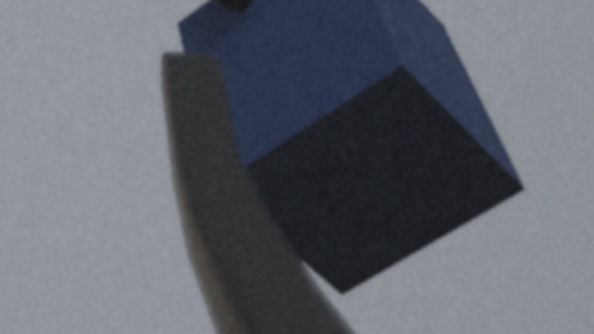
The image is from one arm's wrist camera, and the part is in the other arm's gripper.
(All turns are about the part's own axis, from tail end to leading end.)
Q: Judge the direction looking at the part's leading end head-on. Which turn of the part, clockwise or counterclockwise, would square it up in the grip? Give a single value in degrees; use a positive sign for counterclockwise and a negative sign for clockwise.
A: 15
